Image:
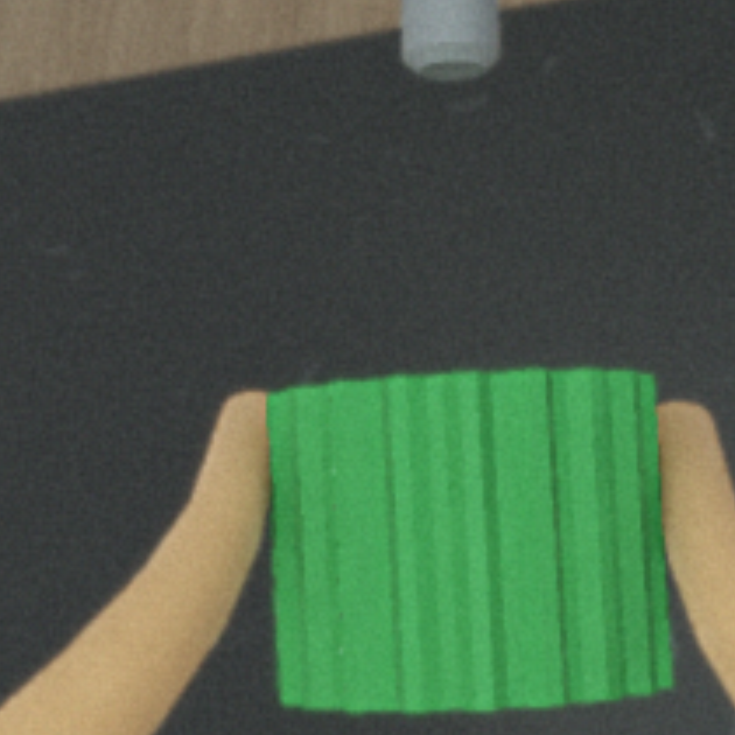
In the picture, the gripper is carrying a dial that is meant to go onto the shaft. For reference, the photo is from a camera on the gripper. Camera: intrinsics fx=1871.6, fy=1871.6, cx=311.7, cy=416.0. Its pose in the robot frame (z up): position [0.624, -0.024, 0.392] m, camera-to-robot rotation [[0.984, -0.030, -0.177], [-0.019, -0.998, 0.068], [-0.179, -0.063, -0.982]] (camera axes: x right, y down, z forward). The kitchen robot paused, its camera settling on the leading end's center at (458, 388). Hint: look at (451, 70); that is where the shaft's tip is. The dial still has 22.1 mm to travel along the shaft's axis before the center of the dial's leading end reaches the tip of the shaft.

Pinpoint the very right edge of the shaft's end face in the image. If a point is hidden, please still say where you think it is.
(485, 69)
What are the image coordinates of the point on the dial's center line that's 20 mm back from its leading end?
(474, 689)
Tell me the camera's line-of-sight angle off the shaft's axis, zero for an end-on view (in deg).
74°
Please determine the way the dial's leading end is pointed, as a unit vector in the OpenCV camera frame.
[-0.05, -1.00, 0.06]
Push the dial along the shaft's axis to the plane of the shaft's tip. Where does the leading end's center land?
(451, 64)
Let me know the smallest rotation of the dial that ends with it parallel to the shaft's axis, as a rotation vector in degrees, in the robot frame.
[-2, 0, -2]
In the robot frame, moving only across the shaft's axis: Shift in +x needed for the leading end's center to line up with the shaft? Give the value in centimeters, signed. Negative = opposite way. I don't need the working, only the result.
-0.02
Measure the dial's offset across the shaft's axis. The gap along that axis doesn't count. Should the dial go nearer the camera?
No
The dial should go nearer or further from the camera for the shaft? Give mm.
Further, 1.5 mm.
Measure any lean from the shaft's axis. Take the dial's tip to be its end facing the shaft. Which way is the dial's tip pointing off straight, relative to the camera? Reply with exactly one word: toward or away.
toward
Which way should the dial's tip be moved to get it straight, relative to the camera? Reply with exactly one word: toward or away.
away
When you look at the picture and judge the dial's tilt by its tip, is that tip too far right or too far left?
The tip is too far left.
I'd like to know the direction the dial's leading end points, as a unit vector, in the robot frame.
[-0.03, 1.00, 0.01]
